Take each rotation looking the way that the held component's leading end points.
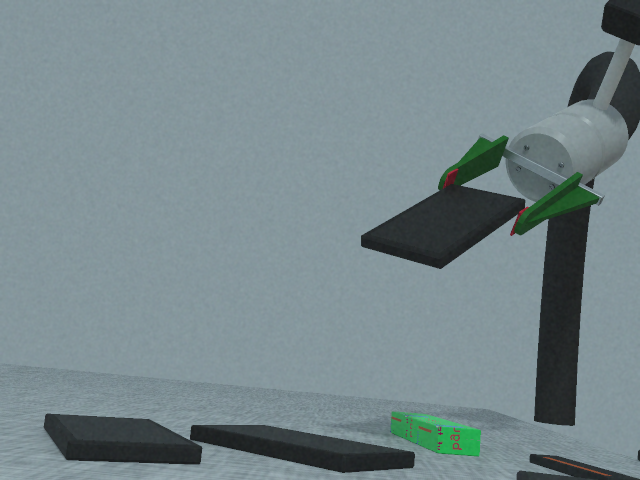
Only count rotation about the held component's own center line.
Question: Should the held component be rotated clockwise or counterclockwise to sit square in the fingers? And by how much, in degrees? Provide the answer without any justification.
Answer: counterclockwise, 17.0°
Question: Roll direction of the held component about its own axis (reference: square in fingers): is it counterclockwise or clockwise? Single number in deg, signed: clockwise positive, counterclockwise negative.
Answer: 17.0
